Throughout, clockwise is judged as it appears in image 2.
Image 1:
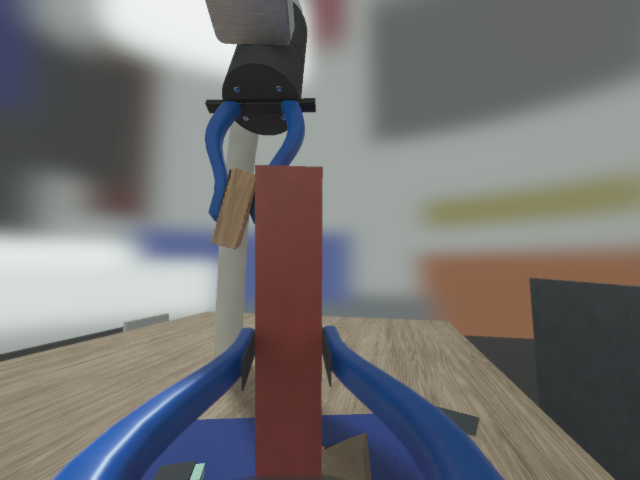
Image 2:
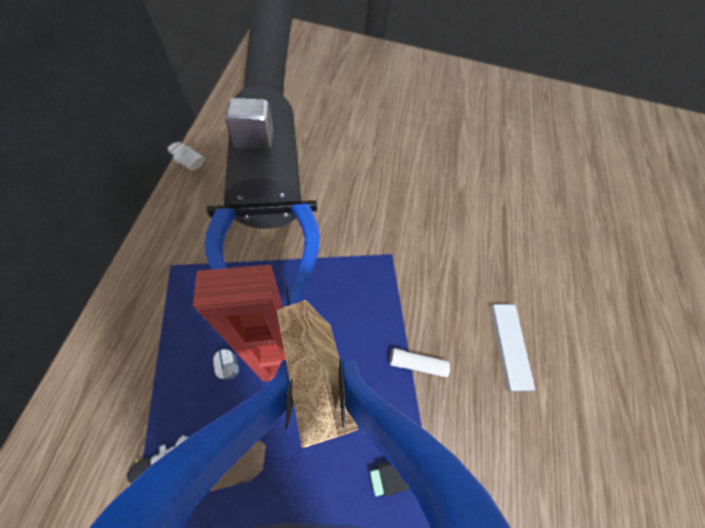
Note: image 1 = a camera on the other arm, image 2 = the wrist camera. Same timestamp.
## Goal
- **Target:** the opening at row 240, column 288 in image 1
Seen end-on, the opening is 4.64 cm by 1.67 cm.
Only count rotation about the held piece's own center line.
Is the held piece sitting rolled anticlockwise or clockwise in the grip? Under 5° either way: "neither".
Anticlockwise

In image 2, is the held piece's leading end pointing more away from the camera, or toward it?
Away

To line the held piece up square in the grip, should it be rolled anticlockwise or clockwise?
Clockwise
